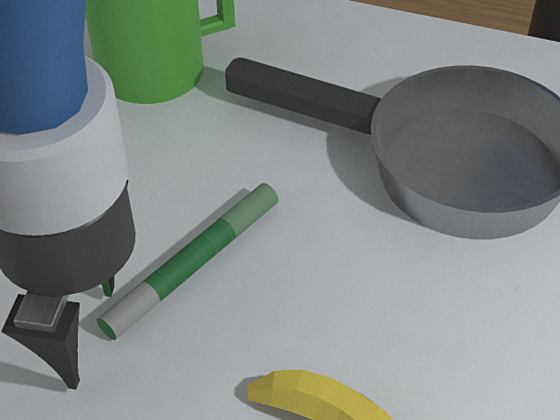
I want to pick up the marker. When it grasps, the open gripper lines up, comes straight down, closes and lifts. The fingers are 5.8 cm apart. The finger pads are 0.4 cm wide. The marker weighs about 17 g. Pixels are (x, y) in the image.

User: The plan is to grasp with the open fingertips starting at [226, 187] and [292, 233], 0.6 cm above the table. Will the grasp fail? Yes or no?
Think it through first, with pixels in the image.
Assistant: Way in: clear.
The fingers overlap it by 1.0 cm from their tips.
Width at the pads: 1.5 cm
Once gripped, the pads press on it head-on.
Weight: about 17 g
Center of mass: [192, 256], 5.6 cm horizontally from the middle of where it's gripped
The pads can hold that.
Answer: No
